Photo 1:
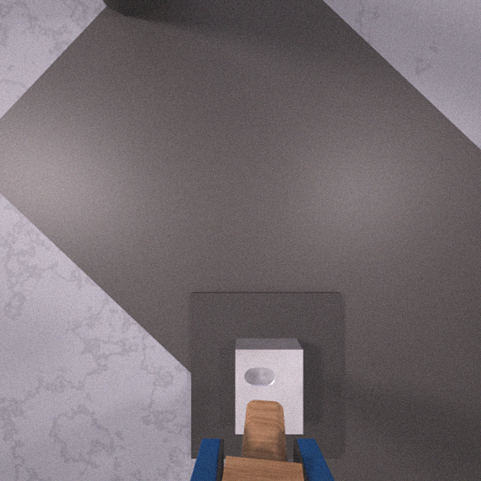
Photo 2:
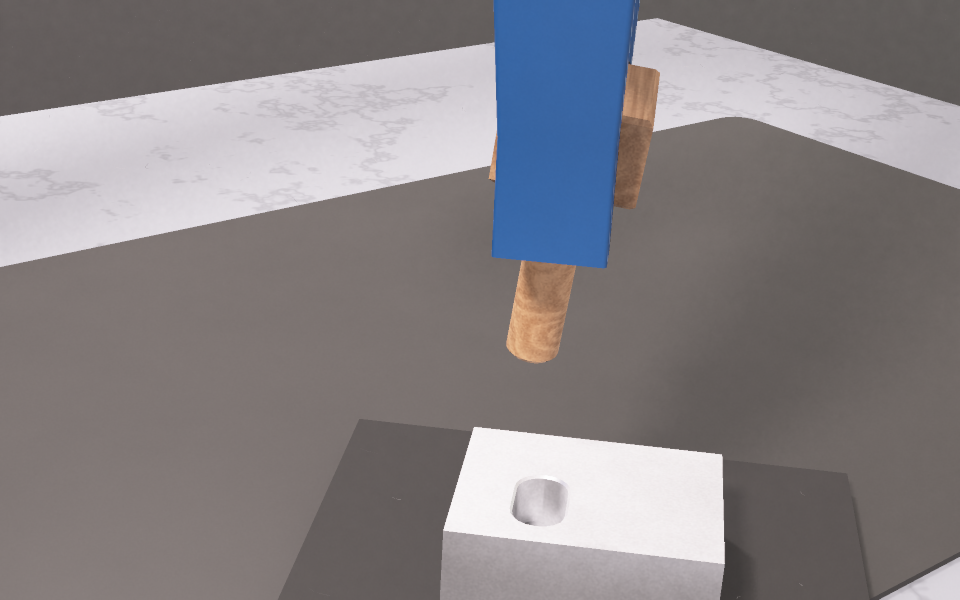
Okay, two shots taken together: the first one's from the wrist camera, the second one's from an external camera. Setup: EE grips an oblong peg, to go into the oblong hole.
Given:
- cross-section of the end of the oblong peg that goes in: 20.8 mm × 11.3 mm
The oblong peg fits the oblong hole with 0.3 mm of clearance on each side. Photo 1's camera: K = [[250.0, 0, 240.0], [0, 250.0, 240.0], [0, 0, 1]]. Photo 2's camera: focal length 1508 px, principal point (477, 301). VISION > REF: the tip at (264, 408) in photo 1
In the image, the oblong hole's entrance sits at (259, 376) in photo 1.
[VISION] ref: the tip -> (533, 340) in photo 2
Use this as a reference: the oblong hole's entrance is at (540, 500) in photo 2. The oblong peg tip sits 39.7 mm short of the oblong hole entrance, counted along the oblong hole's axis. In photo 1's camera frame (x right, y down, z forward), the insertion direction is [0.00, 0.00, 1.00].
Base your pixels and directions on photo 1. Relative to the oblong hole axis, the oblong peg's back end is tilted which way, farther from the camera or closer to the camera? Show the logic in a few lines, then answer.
If it were straight, the oblong peg would be seen about 34° from end-on
It's seen about 40° from end-on
Its back end leans 40 - 34 = 6° farther from the camera, so its tip points closer to the camera
=> Farther
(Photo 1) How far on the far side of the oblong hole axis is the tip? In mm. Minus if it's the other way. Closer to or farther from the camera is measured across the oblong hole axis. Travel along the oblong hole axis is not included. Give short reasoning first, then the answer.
Photo 1: tip at (264, 408), oblong hole at (259, 376)
Photo 2: tip at (533, 340), oblong hole at (540, 500)
Let g be the gap along the axis, d the offset away from photo 1's camera, and s the offset to the right in photo 1
s ≈ 0.4 mm
In photo 1 it looks 15.5 mm out along the axis: 0.48 g + 0.88 d = 15.5
In photo 2 it looks 34.1 mm out along the axis: 0.86 g + 0.04 d + 0.51 s = 34.1
Solving: g = 39.6 mm, d = -4.0 mm
=> -4.0
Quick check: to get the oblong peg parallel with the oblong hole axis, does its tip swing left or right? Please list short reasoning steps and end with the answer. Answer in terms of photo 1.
Tip at (264, 408)
30 mm back along its center line: (263, 460)
If it were straight, that would be at (271, 453)
The difference has a component of 8.5 px left
At about 2.25 px/mm, that's 8.5 / 2.25 = 3.8 mm
Its back end leans asin(3.8 / 30) = 7° that way, so its tip points right
=> Left
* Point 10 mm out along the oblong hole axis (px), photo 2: (543, 461)
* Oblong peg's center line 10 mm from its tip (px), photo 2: (541, 301)
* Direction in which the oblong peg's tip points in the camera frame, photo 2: [-0.15, 0.85, 0.51]
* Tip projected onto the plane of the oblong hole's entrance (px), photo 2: (522, 498)
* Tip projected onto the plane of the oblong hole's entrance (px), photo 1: (259, 371)
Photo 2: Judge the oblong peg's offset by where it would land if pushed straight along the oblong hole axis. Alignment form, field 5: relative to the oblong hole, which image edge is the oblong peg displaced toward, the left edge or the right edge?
Left edge
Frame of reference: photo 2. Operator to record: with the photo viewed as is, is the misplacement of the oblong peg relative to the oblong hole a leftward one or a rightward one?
Leftward
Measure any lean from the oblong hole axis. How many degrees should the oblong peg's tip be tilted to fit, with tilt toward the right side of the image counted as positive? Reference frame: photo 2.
6°
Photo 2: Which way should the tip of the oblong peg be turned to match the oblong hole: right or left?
Right
